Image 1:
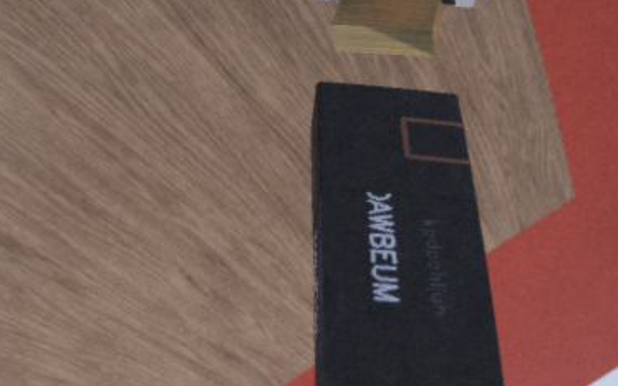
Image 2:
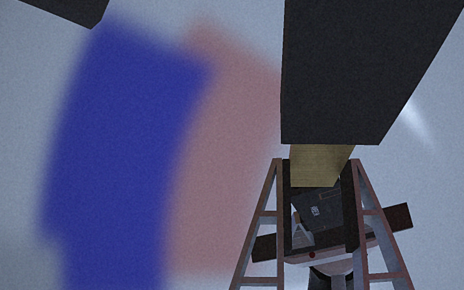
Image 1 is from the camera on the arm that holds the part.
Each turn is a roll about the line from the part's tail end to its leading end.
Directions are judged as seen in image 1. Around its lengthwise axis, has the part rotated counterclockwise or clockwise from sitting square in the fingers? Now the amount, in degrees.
4° clockwise
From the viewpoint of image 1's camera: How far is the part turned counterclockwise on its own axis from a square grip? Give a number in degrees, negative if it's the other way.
-4
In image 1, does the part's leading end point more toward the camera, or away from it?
Away
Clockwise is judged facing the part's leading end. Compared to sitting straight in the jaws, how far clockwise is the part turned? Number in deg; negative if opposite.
-4
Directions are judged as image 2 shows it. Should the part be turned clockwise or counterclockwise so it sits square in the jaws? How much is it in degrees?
4° clockwise
